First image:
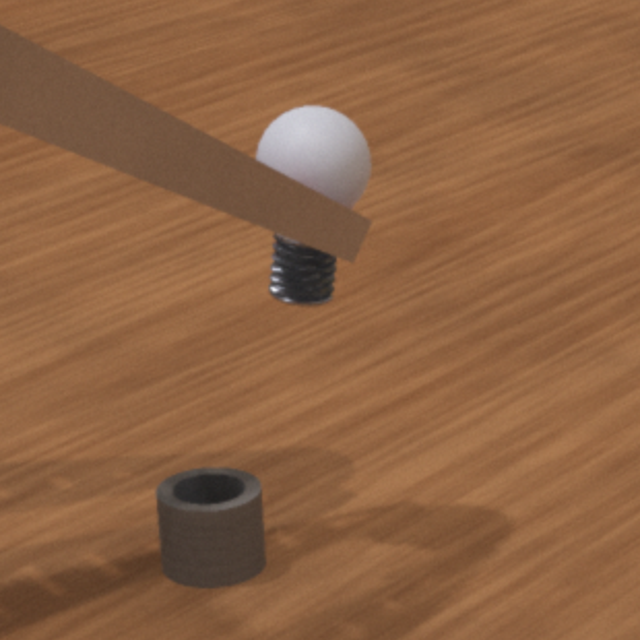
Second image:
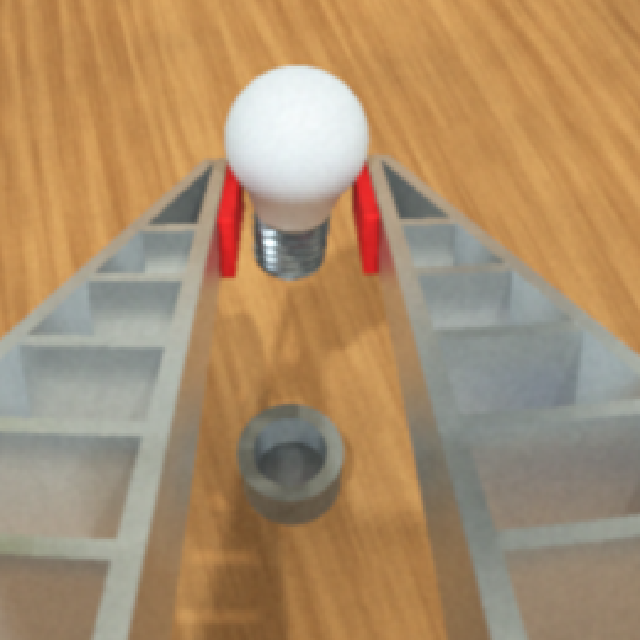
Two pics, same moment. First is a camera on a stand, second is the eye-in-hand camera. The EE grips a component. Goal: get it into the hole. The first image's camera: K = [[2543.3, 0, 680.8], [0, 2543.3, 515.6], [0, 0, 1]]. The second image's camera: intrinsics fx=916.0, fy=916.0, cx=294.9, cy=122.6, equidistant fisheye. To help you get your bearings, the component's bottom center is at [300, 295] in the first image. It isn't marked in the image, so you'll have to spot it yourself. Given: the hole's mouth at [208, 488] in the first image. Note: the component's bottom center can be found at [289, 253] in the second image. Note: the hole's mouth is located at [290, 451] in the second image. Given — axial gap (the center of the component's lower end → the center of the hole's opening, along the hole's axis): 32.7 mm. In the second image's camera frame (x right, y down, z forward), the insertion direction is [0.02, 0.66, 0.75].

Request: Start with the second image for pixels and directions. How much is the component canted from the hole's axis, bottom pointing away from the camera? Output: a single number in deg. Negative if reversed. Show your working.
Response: If it were straight, the component would be seen about 33° from end-on
It's seen about 40° from end-on
Its rear end leans 40 - 33 = 7° farther from the camera, so its bottom points closer to the camera
=> -7
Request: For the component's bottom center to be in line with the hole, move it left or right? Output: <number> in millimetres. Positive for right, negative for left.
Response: -1.5
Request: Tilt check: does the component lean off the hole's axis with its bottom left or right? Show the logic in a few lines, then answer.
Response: Bottom at [289, 253]
30 mm back along its center line: [298, 110]
If it were straight, that would be at [284, 130]
The difference has a component of 15.2 px right
At about 7.41 px/mm, that's 15.2 / 7.41 = 2.1 mm
Its rear end leans asin(2.1 / 30) = 4° that way, so its bottom points left
=> Left
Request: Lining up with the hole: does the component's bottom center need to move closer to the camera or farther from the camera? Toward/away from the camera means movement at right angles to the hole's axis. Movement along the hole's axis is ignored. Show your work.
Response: The second image: bottom at [289, 253], hole at [290, 451]
The first image: bottom at [300, 295], hole at [208, 488]
Let g be the gap along the axis, d the offset away from the second image's camera, and s the offset to the right in the second image
s ≈ 1.5 mm
In the second image it looks 31.3 mm out along the axis: 0.36 g + 0.93 d - 0.01 s = 31.3
In the first image it looks 33.7 mm out along the axis: 0.91 g + 0.22 d - 0.36 s = 33.7
Solving: g = 32.5 mm, d = 21.1 mm
=> Closer
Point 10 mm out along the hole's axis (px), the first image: [205, 438]
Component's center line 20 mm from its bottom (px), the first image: [311, 190]
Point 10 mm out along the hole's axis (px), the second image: [288, 430]
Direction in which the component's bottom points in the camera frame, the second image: [-0.05, 0.75, 0.66]
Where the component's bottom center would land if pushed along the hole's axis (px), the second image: [293, 347]
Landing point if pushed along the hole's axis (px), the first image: [309, 460]
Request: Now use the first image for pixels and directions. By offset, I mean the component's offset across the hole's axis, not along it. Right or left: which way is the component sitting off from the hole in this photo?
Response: right
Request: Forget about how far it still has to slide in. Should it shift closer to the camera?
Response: Yes
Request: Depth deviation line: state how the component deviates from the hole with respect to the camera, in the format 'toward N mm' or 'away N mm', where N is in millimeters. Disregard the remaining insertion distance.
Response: away 10.2 mm
